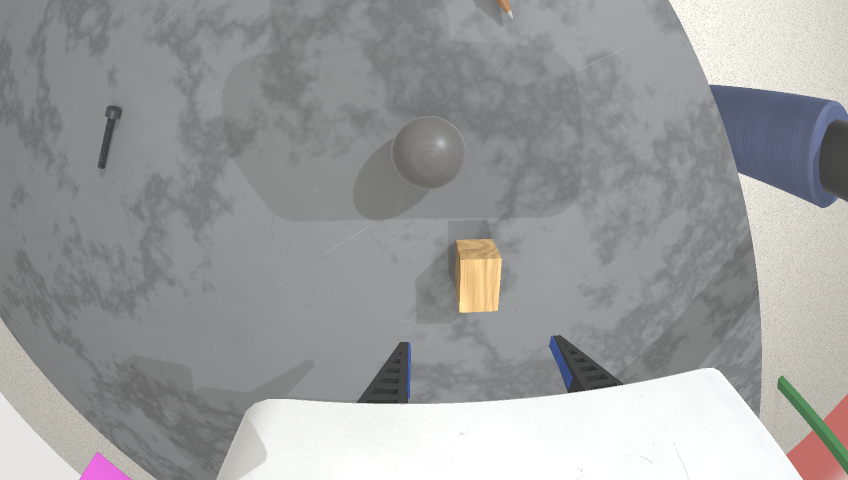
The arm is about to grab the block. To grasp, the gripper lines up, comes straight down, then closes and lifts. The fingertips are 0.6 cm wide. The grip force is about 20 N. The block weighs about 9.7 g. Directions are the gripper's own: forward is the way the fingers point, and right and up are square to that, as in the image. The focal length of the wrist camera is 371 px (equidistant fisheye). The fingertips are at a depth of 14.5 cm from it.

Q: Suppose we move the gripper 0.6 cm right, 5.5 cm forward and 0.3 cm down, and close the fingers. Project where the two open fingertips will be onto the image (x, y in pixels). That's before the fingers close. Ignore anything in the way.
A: (424, 287) and (529, 284)

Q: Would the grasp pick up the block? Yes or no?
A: Yes
